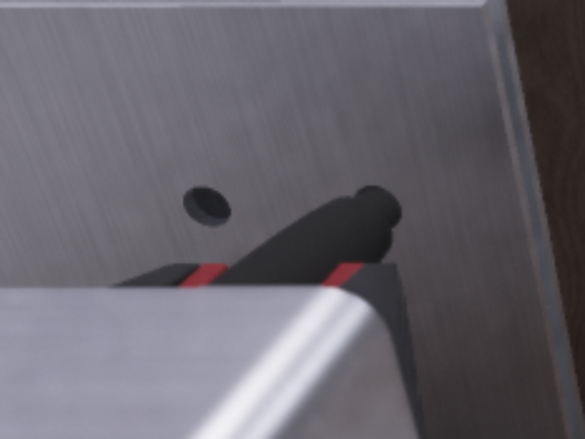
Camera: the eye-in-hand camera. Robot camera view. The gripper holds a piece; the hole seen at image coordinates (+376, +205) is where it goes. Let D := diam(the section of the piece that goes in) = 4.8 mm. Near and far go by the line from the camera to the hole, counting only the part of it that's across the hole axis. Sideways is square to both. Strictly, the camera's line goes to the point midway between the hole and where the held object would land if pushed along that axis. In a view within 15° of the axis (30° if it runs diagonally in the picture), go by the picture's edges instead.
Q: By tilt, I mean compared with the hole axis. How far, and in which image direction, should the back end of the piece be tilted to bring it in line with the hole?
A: 4.4° to the right
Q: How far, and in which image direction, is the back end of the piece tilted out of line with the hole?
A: 4.4° to the left
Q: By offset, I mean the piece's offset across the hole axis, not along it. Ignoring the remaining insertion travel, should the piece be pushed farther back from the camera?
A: Yes.
